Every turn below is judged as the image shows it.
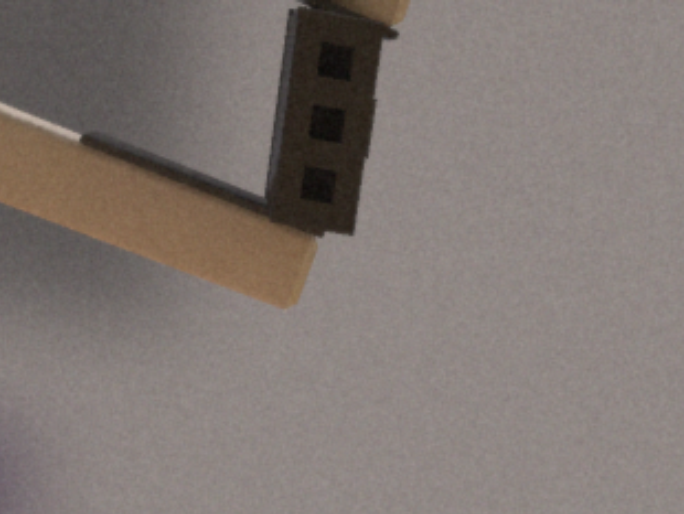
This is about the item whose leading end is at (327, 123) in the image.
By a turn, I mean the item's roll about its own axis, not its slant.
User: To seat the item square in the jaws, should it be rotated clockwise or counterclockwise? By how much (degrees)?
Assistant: clockwise, 12°
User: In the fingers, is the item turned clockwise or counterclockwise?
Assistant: counterclockwise
